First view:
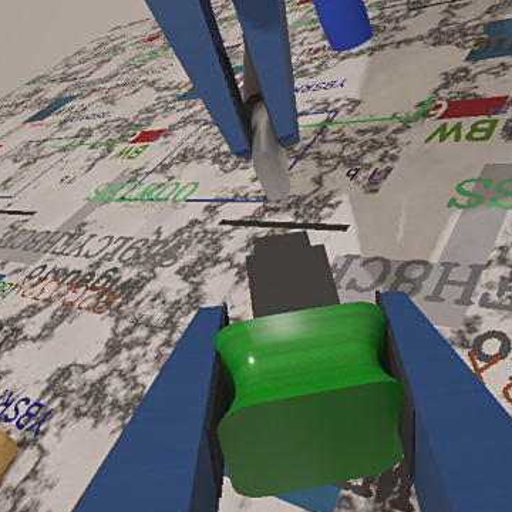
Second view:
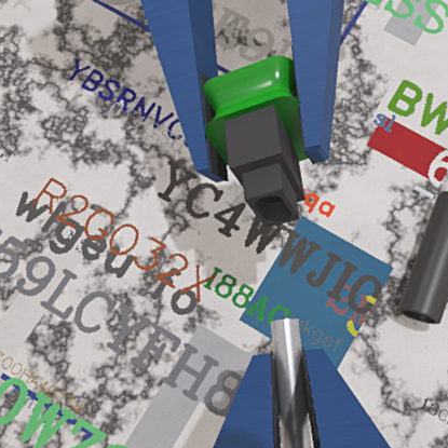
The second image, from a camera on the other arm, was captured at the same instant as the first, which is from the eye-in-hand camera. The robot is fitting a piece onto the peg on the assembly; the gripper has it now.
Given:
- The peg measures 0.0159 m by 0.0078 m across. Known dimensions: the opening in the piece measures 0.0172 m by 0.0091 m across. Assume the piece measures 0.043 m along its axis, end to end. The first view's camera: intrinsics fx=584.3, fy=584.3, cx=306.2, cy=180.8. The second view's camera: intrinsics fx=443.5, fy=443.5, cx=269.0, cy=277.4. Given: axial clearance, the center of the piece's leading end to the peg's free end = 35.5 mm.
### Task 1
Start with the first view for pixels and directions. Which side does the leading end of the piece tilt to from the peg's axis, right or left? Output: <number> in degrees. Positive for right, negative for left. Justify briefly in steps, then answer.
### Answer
Leading end at x=283, y=264
30 mm back along its center line: x=305, y=378
If it were straight, that would be at x=291, y=364
The difference has a component of 12.5 px right
At about 5.28 px/mm, that's 12.5 / 5.28 = 2.4 mm
Its rear end leans asin(2.4 / 30) = 5° that way, so its leading end points left
Final answer: -5
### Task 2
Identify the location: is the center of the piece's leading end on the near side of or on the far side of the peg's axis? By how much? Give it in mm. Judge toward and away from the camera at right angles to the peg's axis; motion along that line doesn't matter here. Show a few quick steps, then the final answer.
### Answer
The first view: leading end at x=283, y=264, peg at x=272, y=176
The second view: leading end at x=273, y=210, peg at x=284, y=322
Let g be the gap along the axis, d the offset away from the first view's camera, and s the offset to the right in the first view
s ≈ 1.0 mm
In the first view it looks 20.5 mm out along the axis: 0.49 g + 0.87 d - 0.01 s = 20.5
In the second view it looks 34.9 mm out along the axis: 1.0 g - 0.09 d - 0.03 s = 34.9
Solving: g = 35.3 mm, d = 3.7 mm
Final answer: 3.7 mm to the far side
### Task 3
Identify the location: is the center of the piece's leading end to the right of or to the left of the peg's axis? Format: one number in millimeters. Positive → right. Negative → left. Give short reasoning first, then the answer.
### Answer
Leading end at x=283, y=264, peg at x=272, y=176
Gap along the axis ≈ 35.5 mm
Pushed straight on, it lands at x=276, y=186
Its miss has a component of 3.5 px right
Scale that way ≈ 3.55 px/mm
Offset = 3.5 / 3.55 = 1.0 mm
Final answer: 1.0
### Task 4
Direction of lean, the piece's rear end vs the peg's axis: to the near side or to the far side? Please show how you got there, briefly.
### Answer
If it were straight, the piece would be seen about 38° from end-on
It's seen about 48° from end-on
Its rear end leans 48 - 38 = 10° to the far side, so its leading end points to the near side
Final answer: Far side
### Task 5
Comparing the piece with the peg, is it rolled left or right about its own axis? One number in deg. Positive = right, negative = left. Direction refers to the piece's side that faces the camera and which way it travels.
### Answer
15
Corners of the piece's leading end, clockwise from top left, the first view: x=252, y=237, x=307, y=229, x=310, y=289, x=261, y=297
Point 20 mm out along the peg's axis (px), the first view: x=275, y=215
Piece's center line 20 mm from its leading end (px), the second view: x=266, y=157
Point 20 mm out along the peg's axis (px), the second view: x=277, y=255
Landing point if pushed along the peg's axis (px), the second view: x=284, y=323
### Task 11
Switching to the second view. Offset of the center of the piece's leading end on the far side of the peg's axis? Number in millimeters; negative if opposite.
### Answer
3.6
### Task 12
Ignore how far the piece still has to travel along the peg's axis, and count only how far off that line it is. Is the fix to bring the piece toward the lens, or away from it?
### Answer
Toward the lens, 3.6 mm.
